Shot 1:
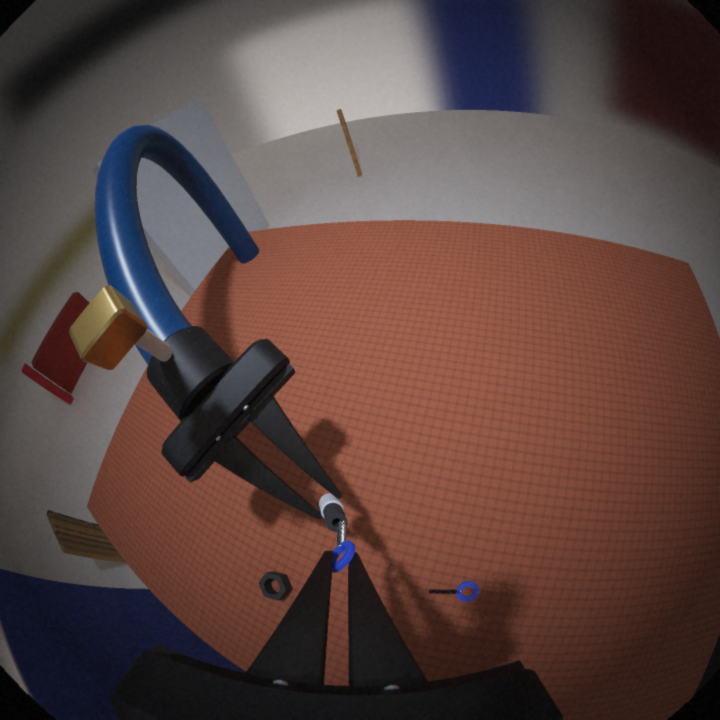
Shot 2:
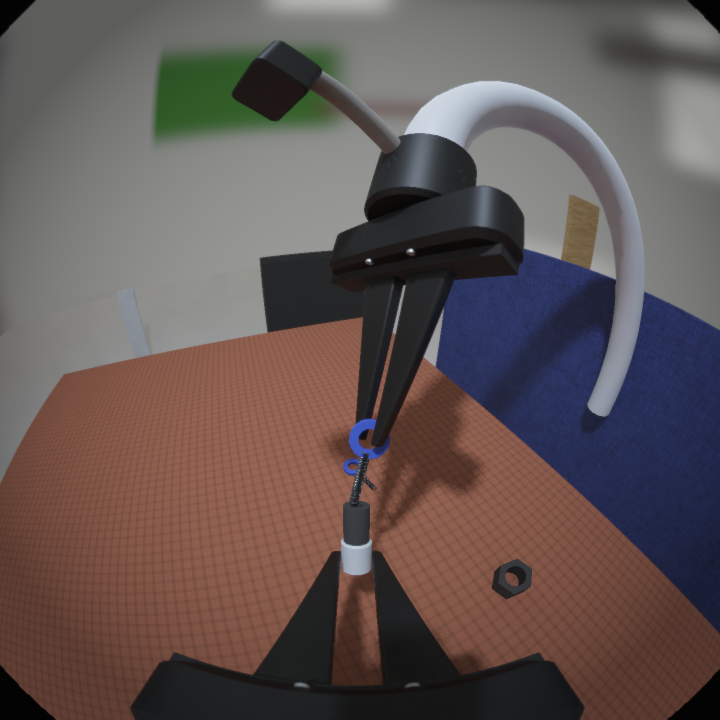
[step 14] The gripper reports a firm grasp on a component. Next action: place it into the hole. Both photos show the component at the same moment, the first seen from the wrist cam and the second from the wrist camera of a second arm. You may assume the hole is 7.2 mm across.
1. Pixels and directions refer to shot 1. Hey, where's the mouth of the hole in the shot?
[336, 522]
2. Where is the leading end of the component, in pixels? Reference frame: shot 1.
[342, 523]
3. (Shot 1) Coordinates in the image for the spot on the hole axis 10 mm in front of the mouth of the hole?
[338, 527]
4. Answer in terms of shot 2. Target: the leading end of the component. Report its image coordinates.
[353, 502]
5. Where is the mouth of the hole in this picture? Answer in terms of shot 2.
[356, 505]
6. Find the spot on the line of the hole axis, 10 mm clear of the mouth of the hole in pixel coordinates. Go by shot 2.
[356, 489]
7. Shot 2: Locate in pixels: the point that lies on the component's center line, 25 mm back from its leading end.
[363, 463]
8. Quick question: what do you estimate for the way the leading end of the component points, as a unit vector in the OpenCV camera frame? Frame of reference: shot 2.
[-0.23, 0.97, -0.10]
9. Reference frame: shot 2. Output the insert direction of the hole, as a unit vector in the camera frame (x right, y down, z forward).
[0.00, 0.99, -0.13]
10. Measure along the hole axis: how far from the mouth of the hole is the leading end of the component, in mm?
0.8 mm
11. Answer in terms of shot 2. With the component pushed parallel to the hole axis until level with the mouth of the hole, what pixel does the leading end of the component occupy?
[353, 503]
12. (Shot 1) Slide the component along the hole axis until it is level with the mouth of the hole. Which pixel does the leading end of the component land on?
[341, 523]
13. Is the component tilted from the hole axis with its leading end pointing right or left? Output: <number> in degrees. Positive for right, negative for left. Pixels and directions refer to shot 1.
12
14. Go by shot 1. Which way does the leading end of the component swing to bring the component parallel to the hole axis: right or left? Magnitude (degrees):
12 degrees left
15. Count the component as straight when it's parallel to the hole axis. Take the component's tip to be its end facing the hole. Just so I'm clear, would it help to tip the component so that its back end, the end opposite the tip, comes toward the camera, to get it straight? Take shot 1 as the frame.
Yes
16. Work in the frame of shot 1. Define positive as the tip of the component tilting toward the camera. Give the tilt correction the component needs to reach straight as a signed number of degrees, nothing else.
-5
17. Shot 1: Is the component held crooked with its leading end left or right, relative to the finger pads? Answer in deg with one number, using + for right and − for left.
0
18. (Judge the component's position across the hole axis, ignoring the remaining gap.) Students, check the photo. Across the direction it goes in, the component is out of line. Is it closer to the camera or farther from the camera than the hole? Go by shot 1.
Farther
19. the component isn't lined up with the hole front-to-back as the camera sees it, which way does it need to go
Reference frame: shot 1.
forward, toward the camera
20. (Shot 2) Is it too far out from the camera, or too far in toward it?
Too far out from the camera, 3.3 mm.
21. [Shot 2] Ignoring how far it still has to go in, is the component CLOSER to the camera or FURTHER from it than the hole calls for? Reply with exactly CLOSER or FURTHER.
FURTHER
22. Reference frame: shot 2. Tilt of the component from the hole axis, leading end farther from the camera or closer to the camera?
Farther
